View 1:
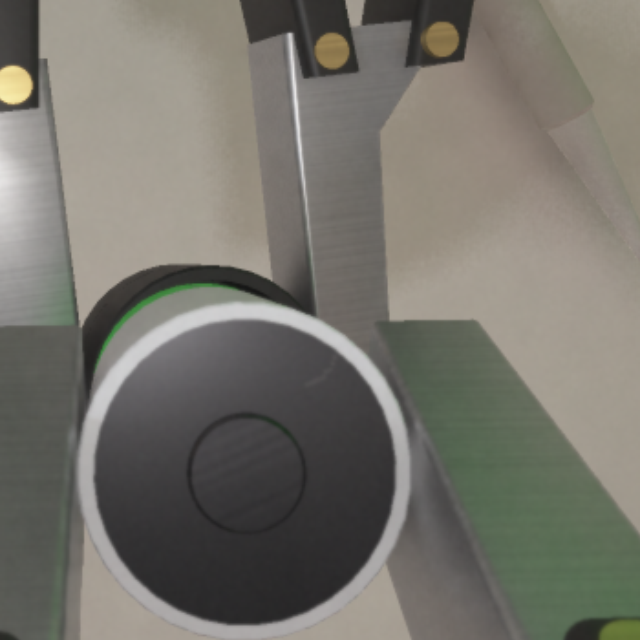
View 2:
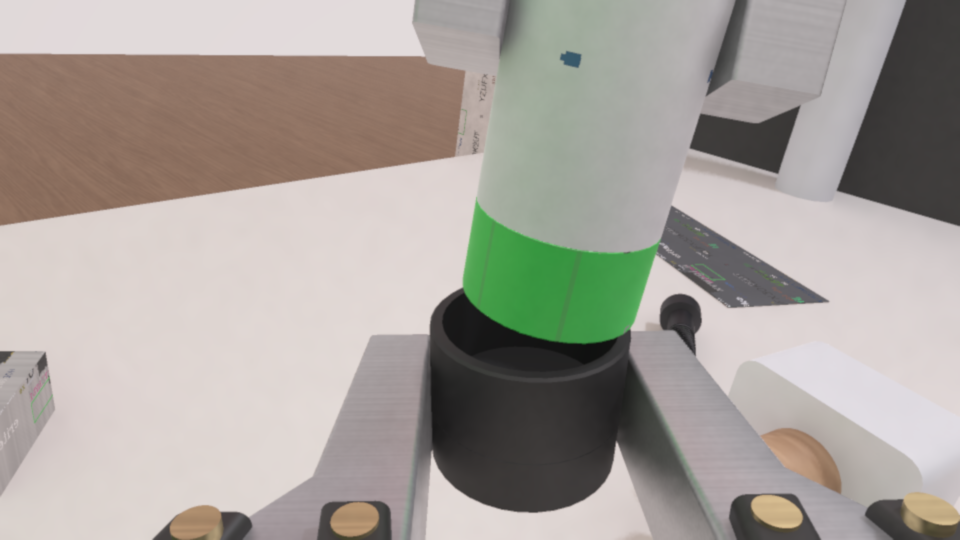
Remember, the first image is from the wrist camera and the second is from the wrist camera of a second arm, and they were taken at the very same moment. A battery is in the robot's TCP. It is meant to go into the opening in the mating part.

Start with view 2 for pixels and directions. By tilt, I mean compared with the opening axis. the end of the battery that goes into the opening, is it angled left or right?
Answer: left

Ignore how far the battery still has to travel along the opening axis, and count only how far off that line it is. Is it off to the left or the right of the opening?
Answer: right

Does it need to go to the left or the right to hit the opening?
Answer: left

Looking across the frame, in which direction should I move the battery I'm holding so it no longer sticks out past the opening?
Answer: To the left.
